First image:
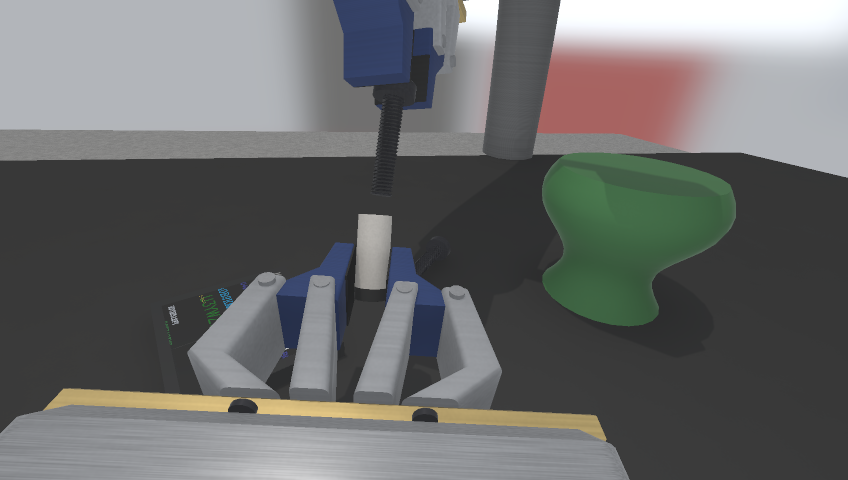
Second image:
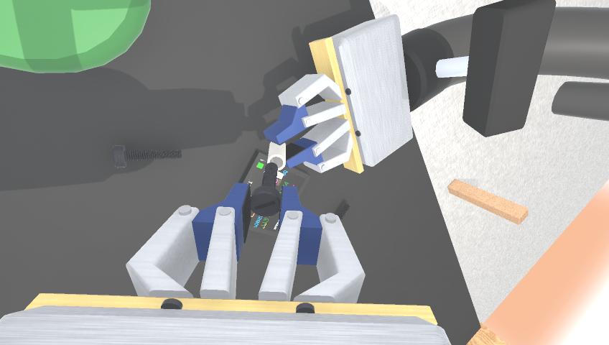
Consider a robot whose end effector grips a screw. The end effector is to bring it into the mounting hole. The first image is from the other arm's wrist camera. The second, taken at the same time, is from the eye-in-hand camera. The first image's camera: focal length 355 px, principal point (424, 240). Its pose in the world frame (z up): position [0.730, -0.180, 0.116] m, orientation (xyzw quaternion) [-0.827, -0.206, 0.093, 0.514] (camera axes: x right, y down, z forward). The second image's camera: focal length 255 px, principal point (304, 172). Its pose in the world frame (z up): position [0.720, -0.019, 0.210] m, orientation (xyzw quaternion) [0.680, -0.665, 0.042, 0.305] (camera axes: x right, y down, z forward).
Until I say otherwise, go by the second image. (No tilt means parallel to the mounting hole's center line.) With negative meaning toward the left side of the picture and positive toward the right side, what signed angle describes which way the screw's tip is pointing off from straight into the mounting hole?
+2°

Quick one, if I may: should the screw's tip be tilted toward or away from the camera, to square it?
Toward

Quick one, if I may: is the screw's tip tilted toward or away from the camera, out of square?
Away

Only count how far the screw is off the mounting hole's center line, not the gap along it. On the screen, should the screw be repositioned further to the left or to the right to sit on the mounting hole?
It should be repositioned further to the right.

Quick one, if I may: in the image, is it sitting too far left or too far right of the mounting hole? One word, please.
left
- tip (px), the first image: (381, 195)
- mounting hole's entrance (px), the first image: (375, 215)
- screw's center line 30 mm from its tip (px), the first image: (391, 112)
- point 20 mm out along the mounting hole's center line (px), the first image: (378, 158)
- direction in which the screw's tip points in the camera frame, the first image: [-0.13, 0.99, 0.03]
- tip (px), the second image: (271, 167)
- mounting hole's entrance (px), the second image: (276, 162)
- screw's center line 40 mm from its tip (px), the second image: (265, 204)
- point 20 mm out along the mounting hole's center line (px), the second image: (275, 179)
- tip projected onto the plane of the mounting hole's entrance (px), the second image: (272, 162)
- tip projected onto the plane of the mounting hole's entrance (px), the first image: (379, 215)
